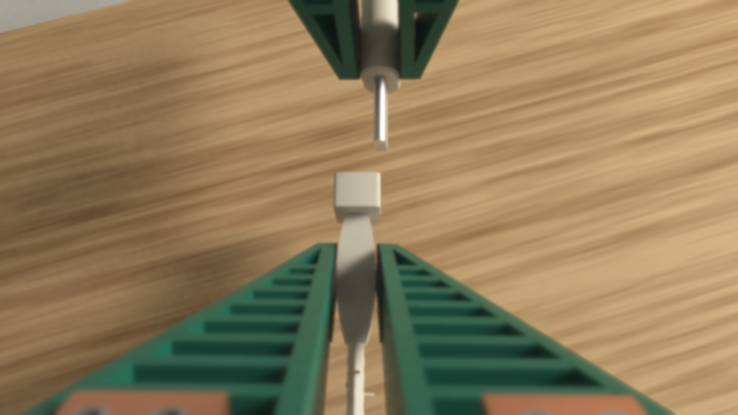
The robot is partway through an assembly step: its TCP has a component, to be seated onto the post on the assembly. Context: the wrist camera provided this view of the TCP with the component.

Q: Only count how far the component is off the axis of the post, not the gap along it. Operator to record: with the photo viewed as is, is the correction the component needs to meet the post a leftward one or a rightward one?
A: Rightward
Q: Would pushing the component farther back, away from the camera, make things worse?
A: Yes
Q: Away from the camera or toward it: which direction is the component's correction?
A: Toward the camera.
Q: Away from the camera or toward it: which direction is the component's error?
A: Away from the camera.
